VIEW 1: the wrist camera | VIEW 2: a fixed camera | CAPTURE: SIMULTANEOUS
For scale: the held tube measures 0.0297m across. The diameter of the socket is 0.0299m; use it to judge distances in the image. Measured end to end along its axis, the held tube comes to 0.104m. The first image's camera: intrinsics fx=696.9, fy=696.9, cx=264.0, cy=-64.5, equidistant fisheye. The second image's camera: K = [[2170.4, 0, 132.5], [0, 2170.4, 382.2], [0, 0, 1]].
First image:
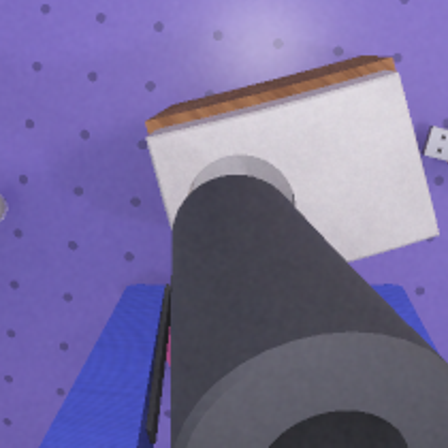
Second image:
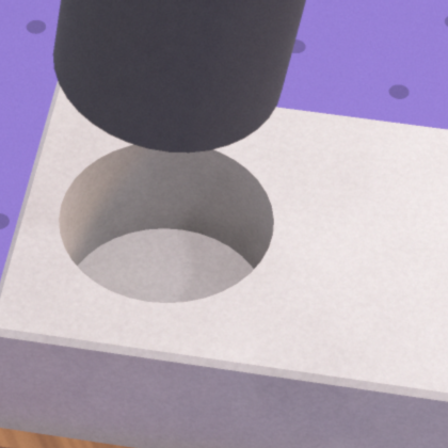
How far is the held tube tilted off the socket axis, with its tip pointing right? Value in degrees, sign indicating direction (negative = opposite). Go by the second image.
-8
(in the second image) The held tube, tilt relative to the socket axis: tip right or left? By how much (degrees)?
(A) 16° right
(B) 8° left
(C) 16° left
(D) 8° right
B
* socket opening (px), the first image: [240, 207]
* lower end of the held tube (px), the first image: [236, 236]
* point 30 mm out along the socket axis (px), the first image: [236, 236]
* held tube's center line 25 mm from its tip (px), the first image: [247, 264]
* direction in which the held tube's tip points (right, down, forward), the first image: [-0.12, 0.20, 0.97]
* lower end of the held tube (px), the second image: [168, 65]
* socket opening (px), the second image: [166, 219]
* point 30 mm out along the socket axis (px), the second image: [169, 63]
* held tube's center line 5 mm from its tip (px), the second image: [174, 37]
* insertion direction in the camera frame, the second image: [0.00, 0.60, 0.80]
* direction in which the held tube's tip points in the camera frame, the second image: [-0.13, 0.59, 0.80]
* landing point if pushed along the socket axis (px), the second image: [165, 219]
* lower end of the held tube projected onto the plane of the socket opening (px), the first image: [240, 207]
